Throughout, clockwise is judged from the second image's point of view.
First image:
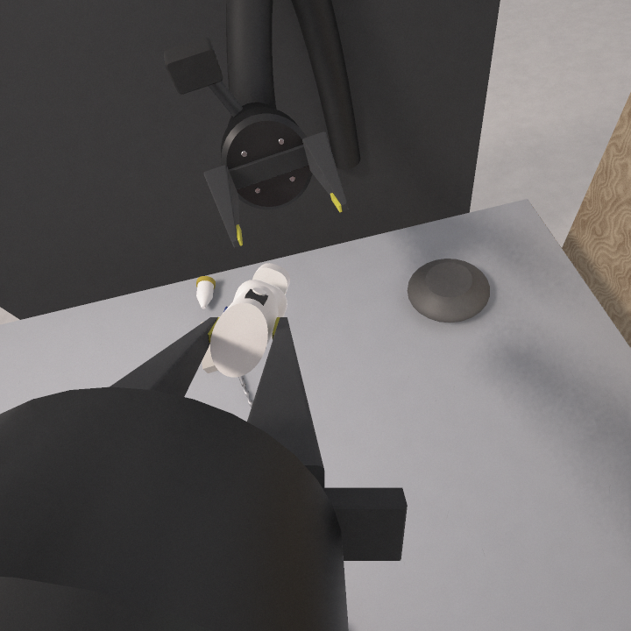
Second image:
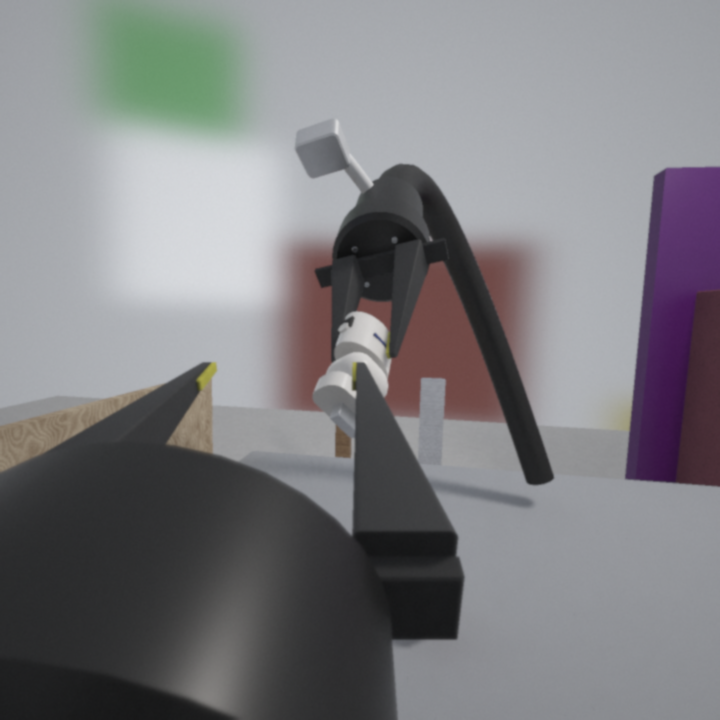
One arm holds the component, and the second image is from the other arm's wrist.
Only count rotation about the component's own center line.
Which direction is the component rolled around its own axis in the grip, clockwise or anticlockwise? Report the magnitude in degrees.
Anticlockwise, 21°
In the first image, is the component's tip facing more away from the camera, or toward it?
Away
